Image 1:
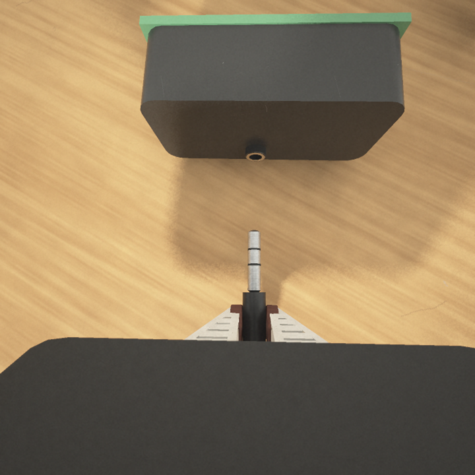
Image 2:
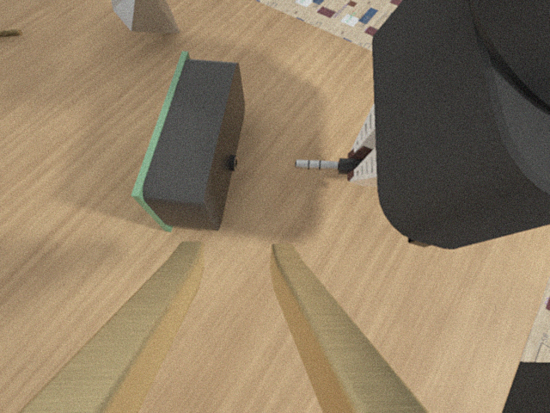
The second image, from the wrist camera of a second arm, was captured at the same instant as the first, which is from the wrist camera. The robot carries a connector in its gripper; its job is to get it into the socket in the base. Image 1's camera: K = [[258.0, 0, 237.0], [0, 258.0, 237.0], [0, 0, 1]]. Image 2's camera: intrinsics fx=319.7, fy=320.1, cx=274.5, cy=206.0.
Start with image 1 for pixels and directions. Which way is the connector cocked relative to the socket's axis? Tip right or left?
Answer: Left
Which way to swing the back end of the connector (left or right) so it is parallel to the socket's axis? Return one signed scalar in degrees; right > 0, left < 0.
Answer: -2
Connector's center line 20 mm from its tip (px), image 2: [324, 165]
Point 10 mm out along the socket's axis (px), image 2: [249, 164]
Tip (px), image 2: [295, 164]
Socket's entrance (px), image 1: [255, 157]
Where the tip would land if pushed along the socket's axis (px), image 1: [256, 151]
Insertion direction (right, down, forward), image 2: [-0.99, -0.11, 0.07]
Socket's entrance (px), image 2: [236, 163]
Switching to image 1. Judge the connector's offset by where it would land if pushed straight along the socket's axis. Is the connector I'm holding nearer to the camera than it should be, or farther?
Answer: It's nearer than it should be.
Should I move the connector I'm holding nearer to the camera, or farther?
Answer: I should move it farther.
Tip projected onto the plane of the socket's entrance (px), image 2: [235, 158]
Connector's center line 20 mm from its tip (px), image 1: [254, 271]
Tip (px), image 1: [254, 231]
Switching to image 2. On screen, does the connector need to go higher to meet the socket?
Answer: No
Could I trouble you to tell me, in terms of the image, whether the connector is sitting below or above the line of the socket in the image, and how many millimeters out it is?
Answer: Above, 3.7 mm
